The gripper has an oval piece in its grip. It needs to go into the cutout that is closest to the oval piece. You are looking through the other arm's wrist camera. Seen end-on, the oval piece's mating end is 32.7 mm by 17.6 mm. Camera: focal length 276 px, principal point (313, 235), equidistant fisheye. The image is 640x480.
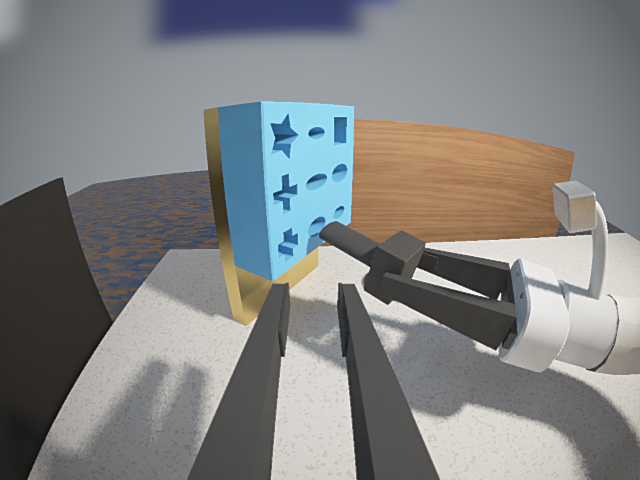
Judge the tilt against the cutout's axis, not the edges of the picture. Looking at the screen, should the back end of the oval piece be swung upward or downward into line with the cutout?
upward

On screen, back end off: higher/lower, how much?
Lower, 13°

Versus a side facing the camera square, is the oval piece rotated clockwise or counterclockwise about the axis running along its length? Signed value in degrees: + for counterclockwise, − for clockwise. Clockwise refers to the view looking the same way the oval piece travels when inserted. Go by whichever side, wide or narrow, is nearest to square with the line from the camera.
33

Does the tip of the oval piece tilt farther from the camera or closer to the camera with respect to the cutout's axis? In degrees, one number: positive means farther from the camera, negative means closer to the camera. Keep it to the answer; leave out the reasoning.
5
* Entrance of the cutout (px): (317, 226)
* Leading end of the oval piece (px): (329, 230)
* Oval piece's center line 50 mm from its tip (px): (371, 253)
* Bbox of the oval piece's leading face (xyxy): [318, 221, 339, 239]
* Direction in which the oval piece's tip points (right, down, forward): [-0.73, -0.43, 0.53]
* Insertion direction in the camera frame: [-0.85, -0.22, 0.48]
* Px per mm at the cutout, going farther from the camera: 0.5
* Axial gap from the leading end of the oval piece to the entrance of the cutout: 15.2 mm
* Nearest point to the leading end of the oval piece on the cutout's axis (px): (330, 229)
